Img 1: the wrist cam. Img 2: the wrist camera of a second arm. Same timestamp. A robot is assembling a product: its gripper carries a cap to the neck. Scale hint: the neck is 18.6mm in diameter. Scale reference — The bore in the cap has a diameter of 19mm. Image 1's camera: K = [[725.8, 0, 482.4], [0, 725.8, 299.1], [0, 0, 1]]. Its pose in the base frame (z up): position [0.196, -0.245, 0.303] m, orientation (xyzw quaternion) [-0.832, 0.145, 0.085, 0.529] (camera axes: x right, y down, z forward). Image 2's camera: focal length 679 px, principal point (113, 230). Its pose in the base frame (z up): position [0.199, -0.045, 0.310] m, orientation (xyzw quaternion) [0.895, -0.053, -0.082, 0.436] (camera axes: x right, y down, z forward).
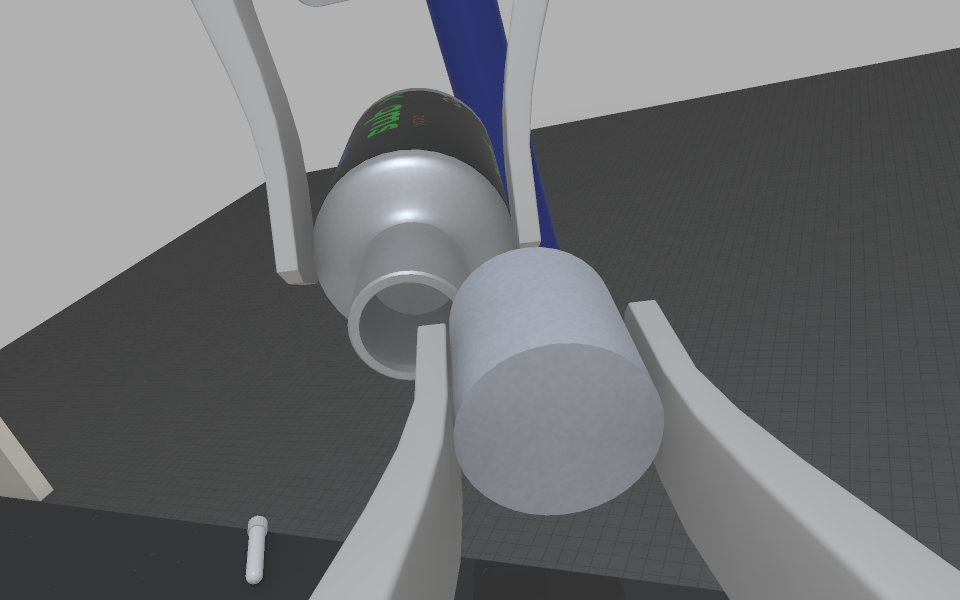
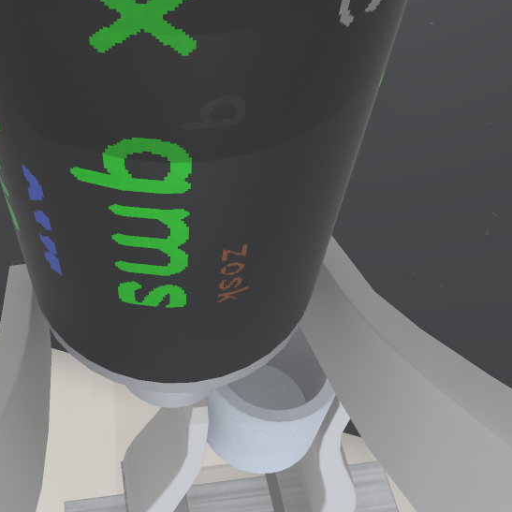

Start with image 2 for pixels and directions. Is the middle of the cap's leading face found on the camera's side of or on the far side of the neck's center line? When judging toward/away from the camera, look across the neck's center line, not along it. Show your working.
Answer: Image 2: leading end at (272, 357), neck at (170, 355)
Image 1: leading end at (531, 322), neck at (410, 328)
Let g be the gap along the axis, d the offset away from image 2's camera, and s the offset to the right in image 2
s ≈ 16.9 mm
In image 2 it looks -0.1 mm out along the axis: 0.44 g - 0.89 d + 0.15 s = -0.1
In image 1 it looks -1.9 mm out along the axis: 0.49 g + 0.76 d - 0.43 s = -1.9
Solving: g = 3.6 mm, d = 4.7 mm
Answer: Far side
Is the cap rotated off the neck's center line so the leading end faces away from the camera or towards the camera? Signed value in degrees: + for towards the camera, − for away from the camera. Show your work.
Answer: Leading end at (272, 357)
20 mm back along its center line: (259, 403)
If it were straight, that would be at (259, 403)
The difference has a component of 0.0 px towards the camera
At about 4.8 px/mm, that's 0.0 / 4.8 = 0.0 mm
Its tail end leans asin(0.0 / 20) = 0° that way
Answer: 0
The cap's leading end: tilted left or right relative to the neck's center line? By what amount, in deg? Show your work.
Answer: Leading end at (272, 357)
20 mm back along its center line: (259, 403)
If it were straight, that would be at (259, 403)
The difference has a component of 0.0 px right
At about 5.25 px/mm, that's 0.0 / 5.25 = 0.0 mm
Its tail end leans asin(0.0 / 20) = 0° that way
Answer: 0°
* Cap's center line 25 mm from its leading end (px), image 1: (557, 428)
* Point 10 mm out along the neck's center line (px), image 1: (408, 364)
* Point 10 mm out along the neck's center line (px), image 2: (170, 380)
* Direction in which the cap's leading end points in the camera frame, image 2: [-0.07, -0.59, -0.80]
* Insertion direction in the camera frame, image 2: [-0.07, -0.59, -0.80]
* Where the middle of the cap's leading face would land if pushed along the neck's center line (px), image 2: (274, 347)
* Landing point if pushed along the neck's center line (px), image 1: (528, 310)
